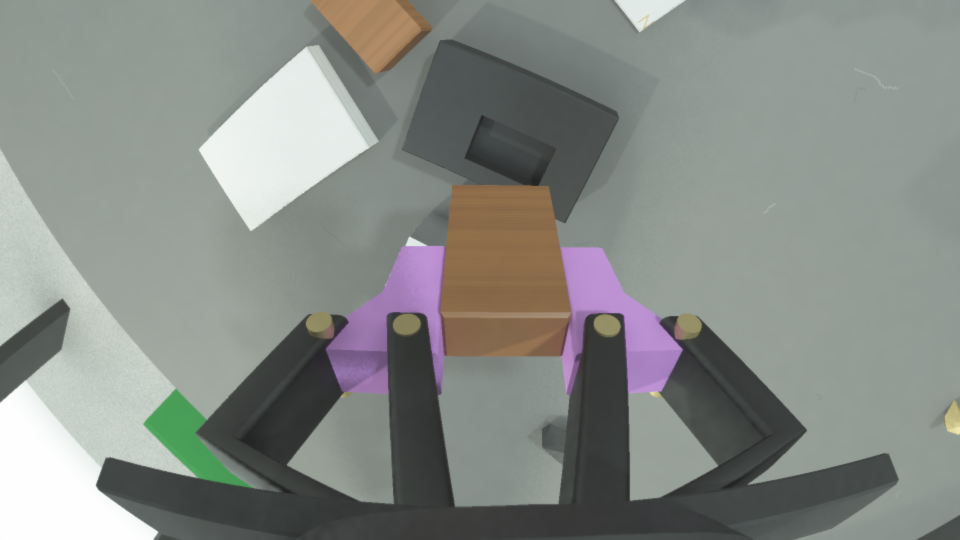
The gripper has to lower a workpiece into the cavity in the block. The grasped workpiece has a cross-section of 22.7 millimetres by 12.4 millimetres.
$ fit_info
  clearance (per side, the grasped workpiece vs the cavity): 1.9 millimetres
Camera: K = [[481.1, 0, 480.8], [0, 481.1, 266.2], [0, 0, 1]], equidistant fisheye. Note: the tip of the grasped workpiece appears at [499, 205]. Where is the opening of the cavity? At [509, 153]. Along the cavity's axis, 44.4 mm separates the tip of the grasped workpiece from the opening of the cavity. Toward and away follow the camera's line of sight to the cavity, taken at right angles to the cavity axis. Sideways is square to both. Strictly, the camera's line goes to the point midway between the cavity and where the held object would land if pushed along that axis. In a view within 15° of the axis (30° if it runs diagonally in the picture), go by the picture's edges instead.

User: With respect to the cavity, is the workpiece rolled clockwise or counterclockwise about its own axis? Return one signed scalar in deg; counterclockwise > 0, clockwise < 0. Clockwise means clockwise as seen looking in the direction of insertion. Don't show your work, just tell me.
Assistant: 20
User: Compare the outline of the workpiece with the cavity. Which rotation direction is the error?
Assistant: Counterclockwise
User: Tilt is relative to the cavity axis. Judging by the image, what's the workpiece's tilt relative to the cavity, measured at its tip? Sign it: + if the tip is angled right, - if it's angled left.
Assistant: -17°
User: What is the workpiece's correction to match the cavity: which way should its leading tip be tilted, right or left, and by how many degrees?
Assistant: Right, 17 degrees
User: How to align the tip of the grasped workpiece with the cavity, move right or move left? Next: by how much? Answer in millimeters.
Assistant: 5.1 mm left
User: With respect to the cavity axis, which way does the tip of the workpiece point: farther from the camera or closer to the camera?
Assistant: Closer
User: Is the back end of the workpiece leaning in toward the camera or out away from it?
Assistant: away
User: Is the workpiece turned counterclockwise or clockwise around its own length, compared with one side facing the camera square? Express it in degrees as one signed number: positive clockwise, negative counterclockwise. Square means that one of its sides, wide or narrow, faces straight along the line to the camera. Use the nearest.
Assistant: 4
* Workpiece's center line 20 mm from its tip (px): [502, 259]
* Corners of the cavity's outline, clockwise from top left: [481, 114], [556, 148], [536, 190], [464, 158]
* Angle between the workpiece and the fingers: 0°
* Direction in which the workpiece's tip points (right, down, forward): [0.01, -0.67, 0.74]
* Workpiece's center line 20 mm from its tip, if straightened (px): [481, 239]
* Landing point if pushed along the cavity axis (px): [524, 158]
